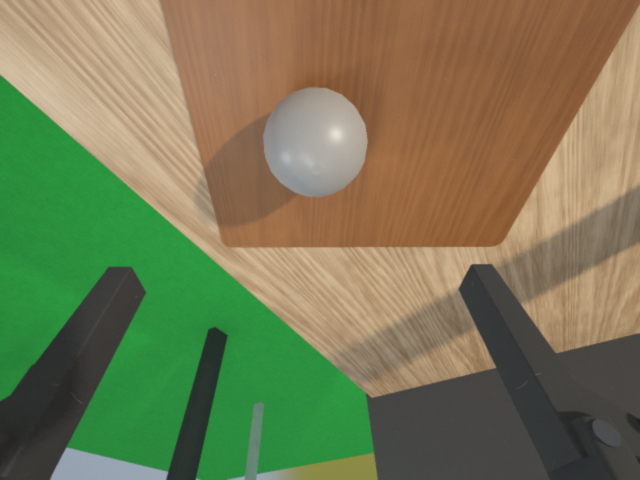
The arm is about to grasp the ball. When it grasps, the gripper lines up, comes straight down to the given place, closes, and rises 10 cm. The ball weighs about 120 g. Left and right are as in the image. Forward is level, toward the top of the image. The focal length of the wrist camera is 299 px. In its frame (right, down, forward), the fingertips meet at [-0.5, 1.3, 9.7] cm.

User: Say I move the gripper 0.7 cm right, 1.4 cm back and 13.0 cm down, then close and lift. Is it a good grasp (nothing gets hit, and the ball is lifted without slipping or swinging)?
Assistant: Yes

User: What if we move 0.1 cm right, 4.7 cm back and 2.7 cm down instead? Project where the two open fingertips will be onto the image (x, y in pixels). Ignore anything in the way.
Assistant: [203, 302] and [414, 300]

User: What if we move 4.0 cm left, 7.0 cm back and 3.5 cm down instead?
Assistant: [144, 318] and [332, 315]

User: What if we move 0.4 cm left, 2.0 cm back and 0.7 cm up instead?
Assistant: [142, 334] and [441, 329]

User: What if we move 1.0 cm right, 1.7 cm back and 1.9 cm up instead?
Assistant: [168, 363] and [500, 357]

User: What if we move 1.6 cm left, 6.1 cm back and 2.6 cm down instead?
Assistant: [176, 321] and [377, 318]

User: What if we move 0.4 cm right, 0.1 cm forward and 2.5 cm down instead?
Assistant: [176, 228] and [448, 227]

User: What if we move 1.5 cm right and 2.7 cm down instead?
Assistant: [209, 226] and [475, 225]
